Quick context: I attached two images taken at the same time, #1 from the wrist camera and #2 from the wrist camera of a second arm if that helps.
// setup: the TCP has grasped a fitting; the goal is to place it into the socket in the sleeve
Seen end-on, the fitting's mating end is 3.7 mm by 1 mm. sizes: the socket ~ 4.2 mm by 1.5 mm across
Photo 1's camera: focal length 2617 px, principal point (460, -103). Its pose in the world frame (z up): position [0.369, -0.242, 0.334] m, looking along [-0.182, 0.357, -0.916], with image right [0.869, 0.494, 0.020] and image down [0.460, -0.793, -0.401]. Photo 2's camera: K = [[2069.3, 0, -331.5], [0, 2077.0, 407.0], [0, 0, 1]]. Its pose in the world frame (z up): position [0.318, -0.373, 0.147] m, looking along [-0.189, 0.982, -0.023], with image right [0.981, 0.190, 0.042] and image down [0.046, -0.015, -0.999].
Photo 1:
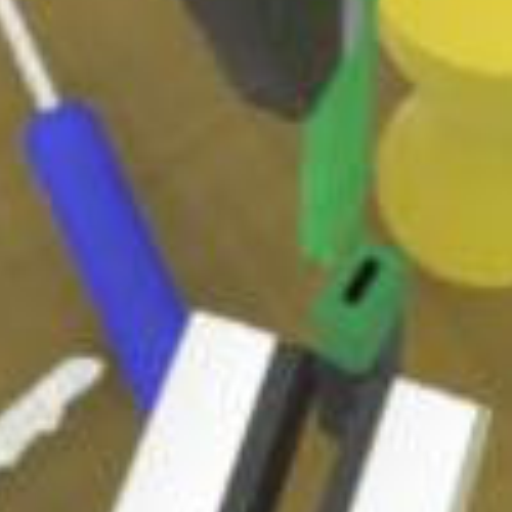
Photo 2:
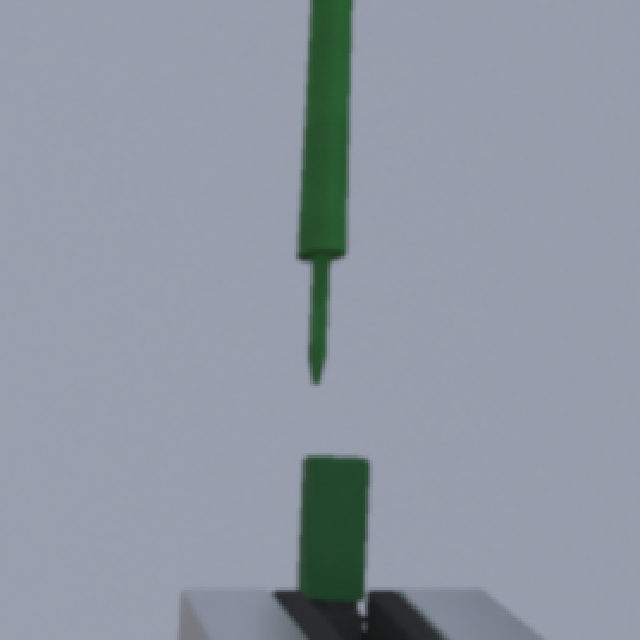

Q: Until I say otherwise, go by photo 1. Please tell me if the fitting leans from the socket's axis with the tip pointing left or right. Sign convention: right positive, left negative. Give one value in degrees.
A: -1.3
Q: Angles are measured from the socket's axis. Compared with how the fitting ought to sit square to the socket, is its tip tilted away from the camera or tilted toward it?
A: Toward it
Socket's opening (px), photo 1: (361, 281)
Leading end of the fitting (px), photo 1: (331, 258)
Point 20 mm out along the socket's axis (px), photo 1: (362, 194)
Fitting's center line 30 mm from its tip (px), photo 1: (339, 97)
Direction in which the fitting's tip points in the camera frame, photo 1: [-0.06, 0.46, 0.88]
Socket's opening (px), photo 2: (335, 456)
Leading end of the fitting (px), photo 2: (316, 384)
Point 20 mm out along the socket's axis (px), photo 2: (346, 208)
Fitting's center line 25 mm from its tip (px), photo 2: (328, 76)
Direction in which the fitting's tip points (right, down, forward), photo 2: [-0.06, 1.00, -0.06]
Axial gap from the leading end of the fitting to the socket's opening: 5.7 mm
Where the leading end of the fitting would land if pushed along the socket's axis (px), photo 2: (313, 455)
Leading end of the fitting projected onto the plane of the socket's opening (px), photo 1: (332, 281)
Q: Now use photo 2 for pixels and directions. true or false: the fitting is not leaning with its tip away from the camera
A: true
